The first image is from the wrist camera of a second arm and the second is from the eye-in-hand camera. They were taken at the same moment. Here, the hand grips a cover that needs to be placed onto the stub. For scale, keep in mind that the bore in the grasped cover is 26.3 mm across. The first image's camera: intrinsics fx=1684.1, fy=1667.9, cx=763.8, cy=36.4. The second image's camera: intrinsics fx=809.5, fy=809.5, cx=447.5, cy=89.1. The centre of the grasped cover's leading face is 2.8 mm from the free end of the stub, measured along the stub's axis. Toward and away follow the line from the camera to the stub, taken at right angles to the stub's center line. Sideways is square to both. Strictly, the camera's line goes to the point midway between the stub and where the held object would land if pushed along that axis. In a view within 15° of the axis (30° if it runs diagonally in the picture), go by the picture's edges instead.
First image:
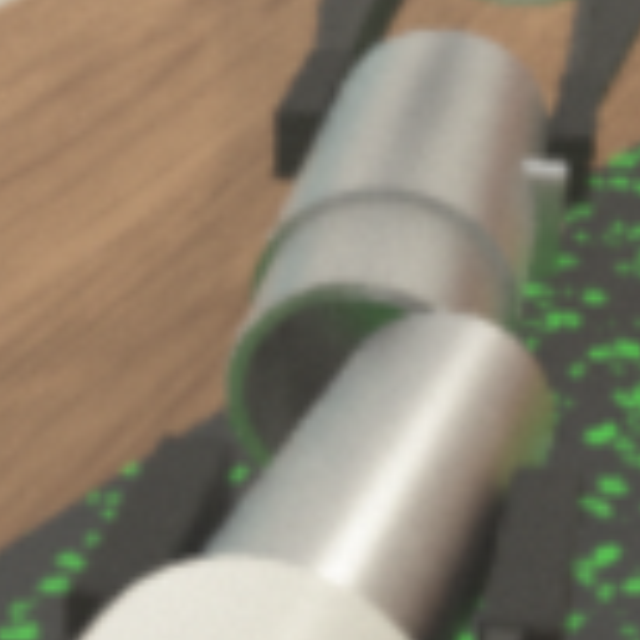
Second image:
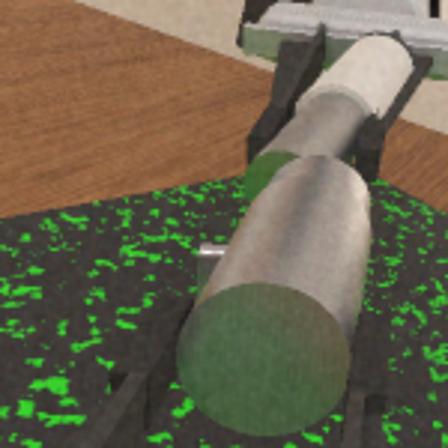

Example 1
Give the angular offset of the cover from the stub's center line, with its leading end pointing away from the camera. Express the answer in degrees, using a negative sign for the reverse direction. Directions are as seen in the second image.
8.4
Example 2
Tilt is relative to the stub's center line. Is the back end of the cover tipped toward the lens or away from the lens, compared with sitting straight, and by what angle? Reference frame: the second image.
Toward the lens, 8.4°
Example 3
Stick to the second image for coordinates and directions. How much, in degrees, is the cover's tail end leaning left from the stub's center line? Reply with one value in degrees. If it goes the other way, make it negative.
-5.7
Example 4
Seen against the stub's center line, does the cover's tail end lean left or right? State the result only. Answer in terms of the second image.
right
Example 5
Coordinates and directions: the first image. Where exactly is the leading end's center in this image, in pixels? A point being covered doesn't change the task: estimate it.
(357, 396)
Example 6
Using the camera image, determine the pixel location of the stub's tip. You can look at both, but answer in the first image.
(448, 411)
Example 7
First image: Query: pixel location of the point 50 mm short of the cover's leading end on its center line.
(418, 208)
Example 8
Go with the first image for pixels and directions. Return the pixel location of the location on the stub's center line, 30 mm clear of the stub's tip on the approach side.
(511, 305)
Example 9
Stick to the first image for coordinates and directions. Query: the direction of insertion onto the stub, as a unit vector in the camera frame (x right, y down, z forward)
[-0.10, 0.25, -0.96]
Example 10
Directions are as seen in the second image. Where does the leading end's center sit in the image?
(318, 204)
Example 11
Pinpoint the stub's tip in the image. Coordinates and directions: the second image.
(283, 189)
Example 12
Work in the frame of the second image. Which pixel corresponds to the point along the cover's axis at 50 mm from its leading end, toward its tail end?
(289, 288)
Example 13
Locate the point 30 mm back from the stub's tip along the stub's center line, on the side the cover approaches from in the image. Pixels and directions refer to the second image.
(244, 238)
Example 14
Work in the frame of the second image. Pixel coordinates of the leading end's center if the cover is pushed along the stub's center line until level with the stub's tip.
(320, 200)
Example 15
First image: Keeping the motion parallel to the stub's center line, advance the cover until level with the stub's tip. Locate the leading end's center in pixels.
(349, 407)
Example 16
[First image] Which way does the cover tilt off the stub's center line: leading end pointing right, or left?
right
